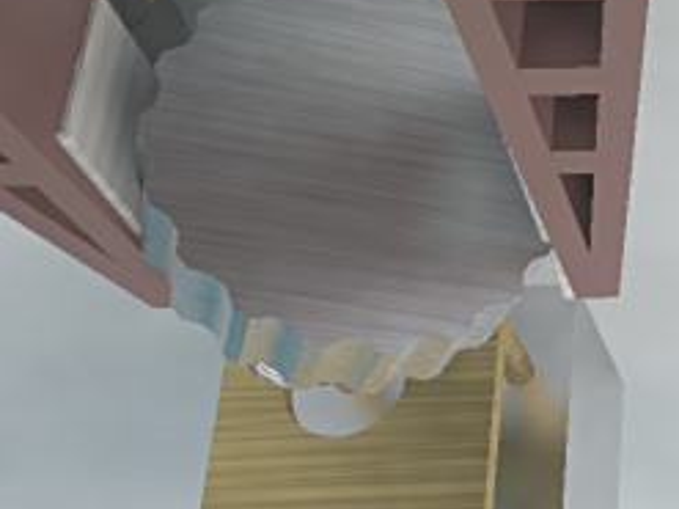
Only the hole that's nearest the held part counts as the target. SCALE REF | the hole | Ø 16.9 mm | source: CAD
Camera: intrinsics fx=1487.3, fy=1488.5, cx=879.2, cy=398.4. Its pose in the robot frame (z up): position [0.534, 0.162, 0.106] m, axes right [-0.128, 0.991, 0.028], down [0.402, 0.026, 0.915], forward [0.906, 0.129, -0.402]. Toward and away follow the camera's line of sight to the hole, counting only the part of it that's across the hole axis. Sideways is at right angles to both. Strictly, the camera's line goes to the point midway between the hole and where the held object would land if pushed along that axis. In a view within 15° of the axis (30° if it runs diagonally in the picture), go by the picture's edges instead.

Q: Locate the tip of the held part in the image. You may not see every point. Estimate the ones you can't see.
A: (298,332)

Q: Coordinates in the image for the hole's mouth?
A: (344,379)

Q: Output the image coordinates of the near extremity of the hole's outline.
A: (380,419)

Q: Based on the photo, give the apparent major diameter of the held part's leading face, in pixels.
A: 121

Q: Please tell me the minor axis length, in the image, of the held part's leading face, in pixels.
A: 107

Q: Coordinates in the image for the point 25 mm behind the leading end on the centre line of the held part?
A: (321,269)

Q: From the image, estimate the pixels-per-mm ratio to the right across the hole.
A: 7.5

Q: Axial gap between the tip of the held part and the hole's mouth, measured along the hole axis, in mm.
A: 14.9 mm

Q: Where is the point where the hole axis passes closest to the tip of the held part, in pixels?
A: (301,331)

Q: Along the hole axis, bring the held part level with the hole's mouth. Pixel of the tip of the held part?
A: (341,380)

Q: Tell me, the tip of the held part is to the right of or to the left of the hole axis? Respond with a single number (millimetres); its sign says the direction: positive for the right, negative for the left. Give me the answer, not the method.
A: -0.4

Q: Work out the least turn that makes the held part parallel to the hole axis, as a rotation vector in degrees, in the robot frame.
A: [1, -8, 28]

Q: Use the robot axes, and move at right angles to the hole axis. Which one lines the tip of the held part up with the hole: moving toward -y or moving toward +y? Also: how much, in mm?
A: 0.4 mm +y

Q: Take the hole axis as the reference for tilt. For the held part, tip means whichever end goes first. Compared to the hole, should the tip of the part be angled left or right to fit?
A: Right.

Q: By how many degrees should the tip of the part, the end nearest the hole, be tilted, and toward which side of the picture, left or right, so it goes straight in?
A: 15.1° to the right

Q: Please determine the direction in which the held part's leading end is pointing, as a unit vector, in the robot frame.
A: [0.94, -0.32, -0.13]

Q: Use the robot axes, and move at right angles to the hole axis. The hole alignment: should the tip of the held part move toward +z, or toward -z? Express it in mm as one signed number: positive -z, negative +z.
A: 0.2

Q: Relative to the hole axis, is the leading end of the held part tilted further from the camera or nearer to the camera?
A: further

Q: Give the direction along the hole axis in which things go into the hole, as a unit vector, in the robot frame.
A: [0.99, 0.16, 0.00]
